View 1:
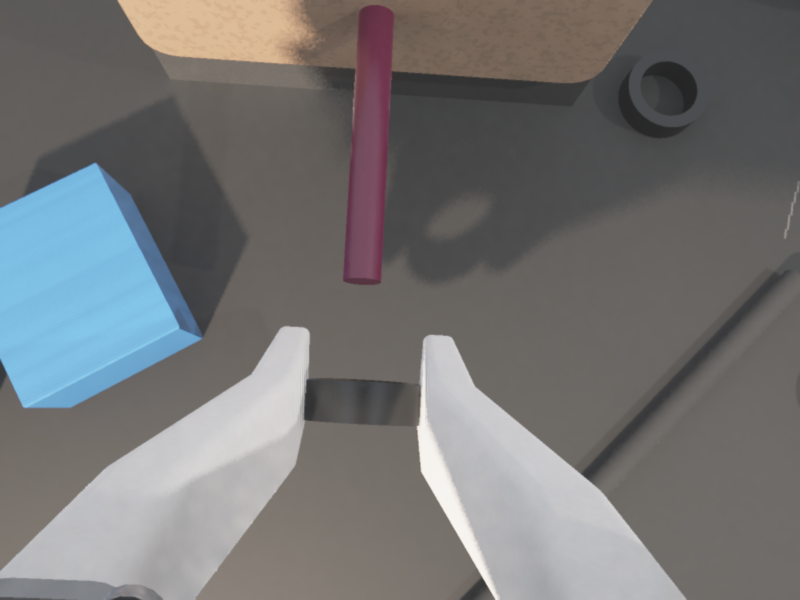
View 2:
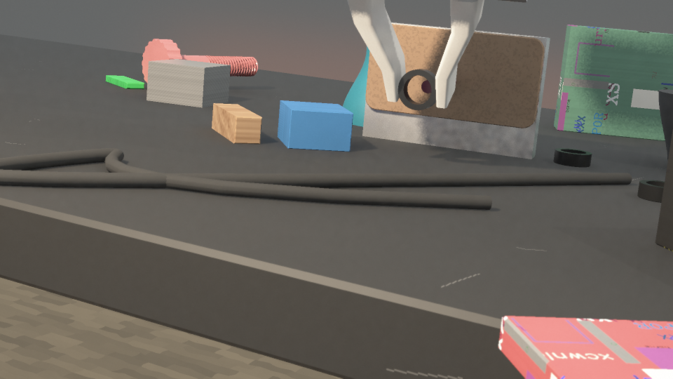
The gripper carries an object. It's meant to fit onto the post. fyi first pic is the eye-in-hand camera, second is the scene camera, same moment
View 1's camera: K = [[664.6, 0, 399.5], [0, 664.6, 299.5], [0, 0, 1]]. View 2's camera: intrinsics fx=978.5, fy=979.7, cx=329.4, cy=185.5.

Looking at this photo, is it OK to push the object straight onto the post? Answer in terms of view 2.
Yes. It's lined up and straight, so guide it straight on.
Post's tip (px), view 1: (362, 281)
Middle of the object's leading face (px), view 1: (364, 381)
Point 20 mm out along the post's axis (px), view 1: (355, 391)
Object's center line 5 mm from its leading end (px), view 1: (362, 410)
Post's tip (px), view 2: (427, 86)
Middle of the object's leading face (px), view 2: (421, 89)
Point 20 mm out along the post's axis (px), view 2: (417, 89)
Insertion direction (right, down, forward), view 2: [0.34, -0.15, 0.93]
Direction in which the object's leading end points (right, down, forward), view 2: [0.35, -0.15, 0.92]
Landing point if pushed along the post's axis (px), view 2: (430, 86)
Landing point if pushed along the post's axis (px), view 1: (369, 281)
